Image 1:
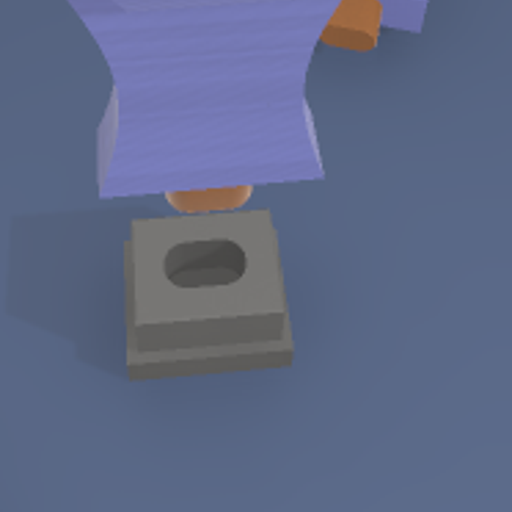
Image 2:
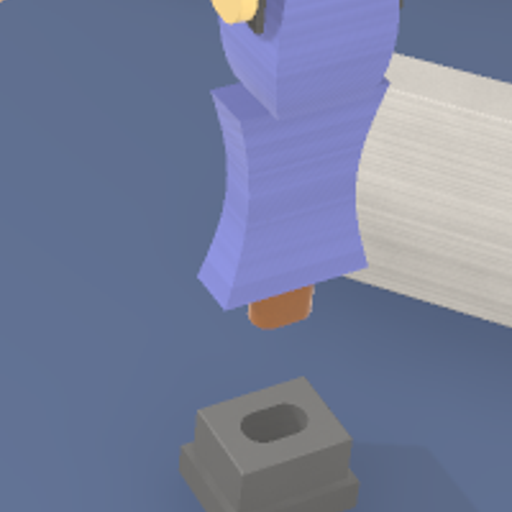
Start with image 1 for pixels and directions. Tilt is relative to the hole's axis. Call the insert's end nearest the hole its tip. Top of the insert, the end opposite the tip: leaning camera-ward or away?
Camera-ward
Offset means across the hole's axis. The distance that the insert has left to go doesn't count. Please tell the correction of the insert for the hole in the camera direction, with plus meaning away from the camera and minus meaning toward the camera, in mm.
+2.3 mm
